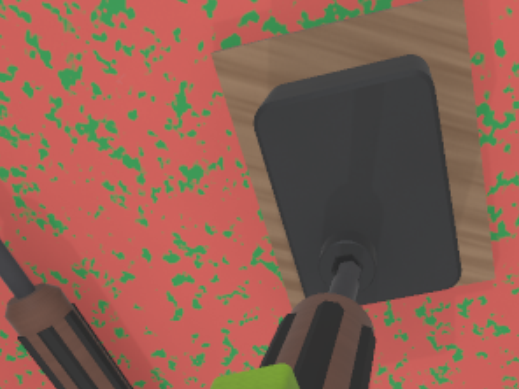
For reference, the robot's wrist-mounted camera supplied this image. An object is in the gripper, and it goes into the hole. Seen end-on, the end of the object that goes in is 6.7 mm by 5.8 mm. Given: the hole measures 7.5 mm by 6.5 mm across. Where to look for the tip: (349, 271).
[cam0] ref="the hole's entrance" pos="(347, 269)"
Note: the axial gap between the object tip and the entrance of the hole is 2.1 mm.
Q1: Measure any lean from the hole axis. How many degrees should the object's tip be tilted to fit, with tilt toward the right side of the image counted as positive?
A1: -3°

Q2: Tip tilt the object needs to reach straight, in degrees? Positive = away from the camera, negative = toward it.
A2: -4°

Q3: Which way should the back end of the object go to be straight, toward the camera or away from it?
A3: Away from the camera, by 4°.

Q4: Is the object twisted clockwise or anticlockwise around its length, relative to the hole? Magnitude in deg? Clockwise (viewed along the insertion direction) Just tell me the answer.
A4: 2° anticlockwise
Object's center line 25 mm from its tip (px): (338, 306)
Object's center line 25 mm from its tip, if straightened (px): (344, 315)
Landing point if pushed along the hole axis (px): (349, 268)
